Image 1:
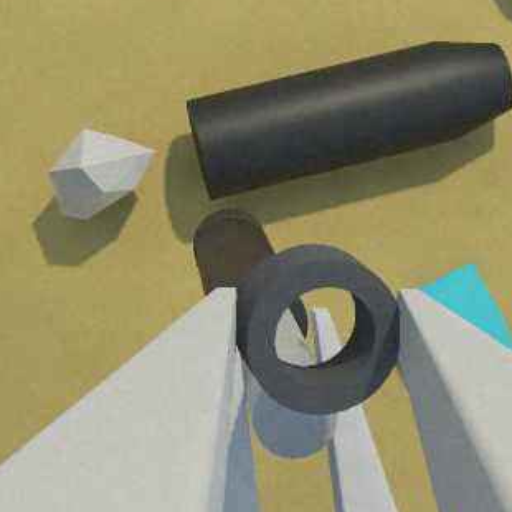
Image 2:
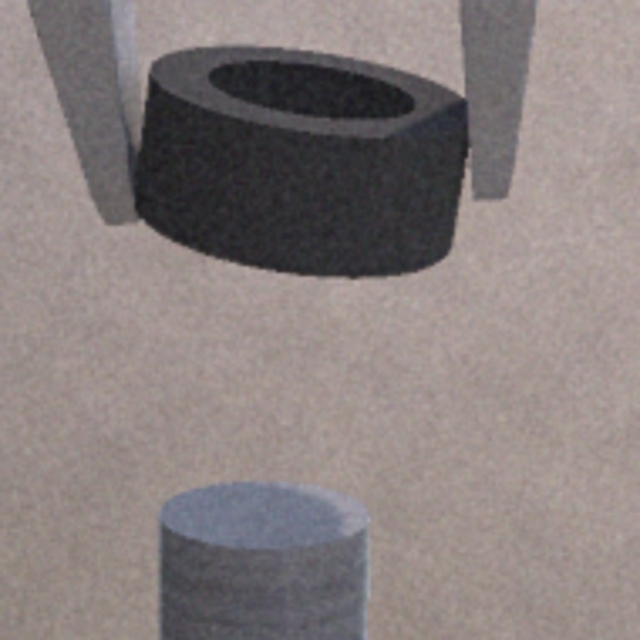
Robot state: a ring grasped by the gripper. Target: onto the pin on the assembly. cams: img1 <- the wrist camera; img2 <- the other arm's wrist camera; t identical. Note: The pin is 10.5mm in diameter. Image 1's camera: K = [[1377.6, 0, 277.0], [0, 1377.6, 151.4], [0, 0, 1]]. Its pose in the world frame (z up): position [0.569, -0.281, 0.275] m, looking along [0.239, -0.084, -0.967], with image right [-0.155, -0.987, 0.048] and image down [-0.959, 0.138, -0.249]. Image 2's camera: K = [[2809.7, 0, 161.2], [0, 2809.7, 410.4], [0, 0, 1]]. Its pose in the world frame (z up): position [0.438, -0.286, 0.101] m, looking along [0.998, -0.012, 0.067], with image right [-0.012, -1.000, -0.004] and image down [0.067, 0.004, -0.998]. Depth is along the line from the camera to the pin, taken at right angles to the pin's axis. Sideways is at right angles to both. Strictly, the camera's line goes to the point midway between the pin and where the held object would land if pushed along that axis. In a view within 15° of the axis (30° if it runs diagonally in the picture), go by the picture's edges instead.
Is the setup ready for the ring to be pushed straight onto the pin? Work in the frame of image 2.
No. Tilt the ring's rear end 7.4° left and 4.2° to the far side, pivoting on its leading end. Move the ring 1.2 mm left and 14.7 mm to the near side. Then slide it straight on.
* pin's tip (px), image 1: [295, 416]
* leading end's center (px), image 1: [307, 318]
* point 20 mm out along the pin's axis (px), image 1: [316, 471]
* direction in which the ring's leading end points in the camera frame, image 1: [-0.23, -0.16, 0.96]
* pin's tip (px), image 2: [264, 513]
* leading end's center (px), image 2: [291, 226]
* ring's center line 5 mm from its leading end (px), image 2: [305, 136]
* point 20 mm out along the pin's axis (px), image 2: [268, 116]
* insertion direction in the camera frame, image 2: [0.00, 0.96, 0.29]
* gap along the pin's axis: 11.3 mm
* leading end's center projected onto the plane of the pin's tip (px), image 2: [289, 427]
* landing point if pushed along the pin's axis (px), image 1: [296, 297]
